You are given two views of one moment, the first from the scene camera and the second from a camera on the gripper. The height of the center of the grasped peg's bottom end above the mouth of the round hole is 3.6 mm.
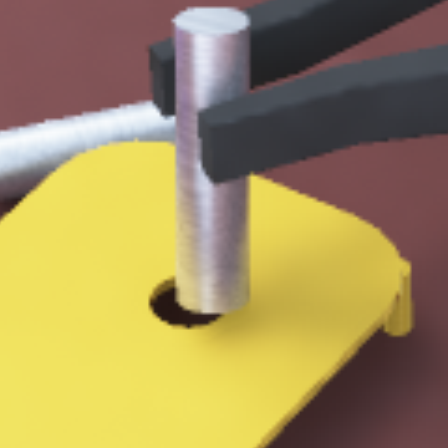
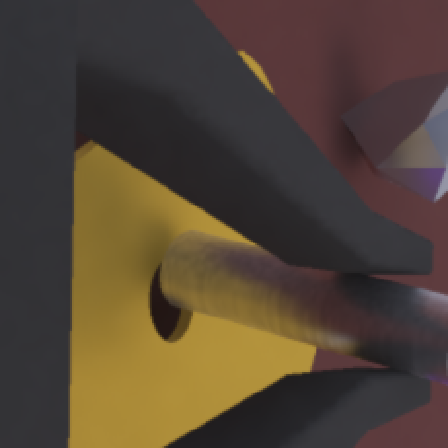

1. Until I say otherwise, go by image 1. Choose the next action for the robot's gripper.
Tilt the grasped peg's tail end 3 degrees left and 15 degrees towards the camera, pivoting on its leading end. Move the grasped peg 3.9 mm left and 3.6 mm away from the camera. Then slide it straight in.
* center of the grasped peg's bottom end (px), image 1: (213, 297)
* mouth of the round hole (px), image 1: (189, 300)
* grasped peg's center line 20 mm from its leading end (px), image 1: (212, 183)
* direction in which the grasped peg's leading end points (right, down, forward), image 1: [0.02, 0.95, 0.32]
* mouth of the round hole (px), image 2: (172, 300)
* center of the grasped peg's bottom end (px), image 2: (187, 268)
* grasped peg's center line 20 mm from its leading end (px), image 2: (297, 298)
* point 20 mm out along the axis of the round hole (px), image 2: (293, 301)
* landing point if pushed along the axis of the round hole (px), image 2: (165, 268)
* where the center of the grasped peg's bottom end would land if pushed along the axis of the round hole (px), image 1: (213, 314)
